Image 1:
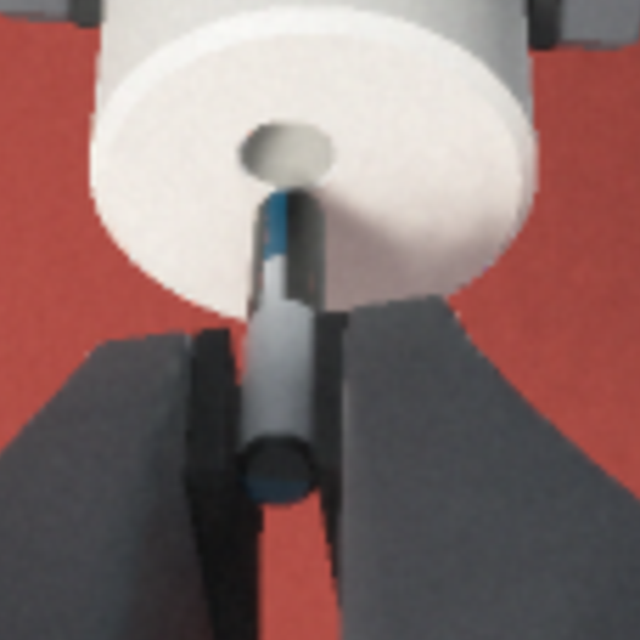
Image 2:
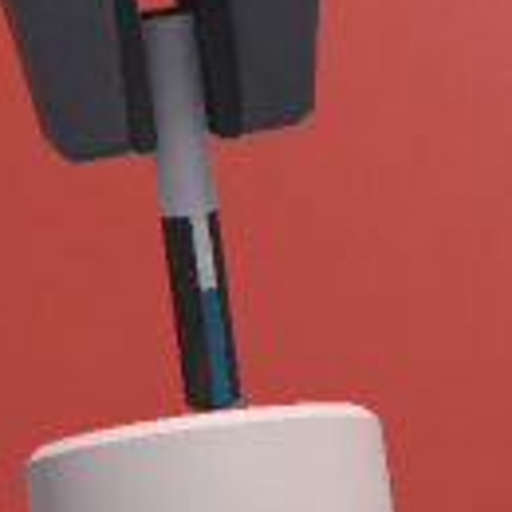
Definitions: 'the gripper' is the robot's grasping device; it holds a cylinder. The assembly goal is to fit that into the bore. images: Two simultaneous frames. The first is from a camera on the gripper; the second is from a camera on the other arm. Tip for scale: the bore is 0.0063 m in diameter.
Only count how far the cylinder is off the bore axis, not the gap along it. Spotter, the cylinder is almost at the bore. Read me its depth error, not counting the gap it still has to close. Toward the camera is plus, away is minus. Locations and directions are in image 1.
-3 mm
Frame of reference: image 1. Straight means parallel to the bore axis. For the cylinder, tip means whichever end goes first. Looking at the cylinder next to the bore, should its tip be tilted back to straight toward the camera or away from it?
Its tip should be tilted back toward the camera.
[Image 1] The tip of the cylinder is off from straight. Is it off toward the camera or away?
away
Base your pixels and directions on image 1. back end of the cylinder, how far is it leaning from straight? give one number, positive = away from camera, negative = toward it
-20°
